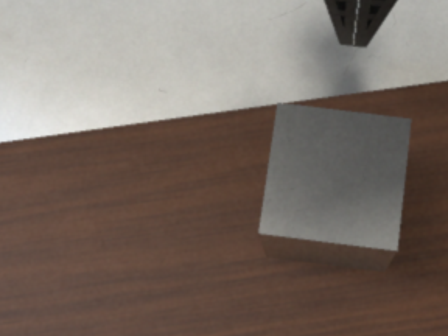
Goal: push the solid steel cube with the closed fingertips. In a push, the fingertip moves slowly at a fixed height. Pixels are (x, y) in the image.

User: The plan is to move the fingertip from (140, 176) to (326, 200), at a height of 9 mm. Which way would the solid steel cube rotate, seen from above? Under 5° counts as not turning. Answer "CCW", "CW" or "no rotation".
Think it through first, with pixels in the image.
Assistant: In the image, it goes mostly right.
The center of mass is at (334, 192). Projected to the push's height, it's at (333, 200).
The push's line passes through the center of mass.
Pushing right, through the center of mass, slides it with almost no turn.
Answer: no rotation
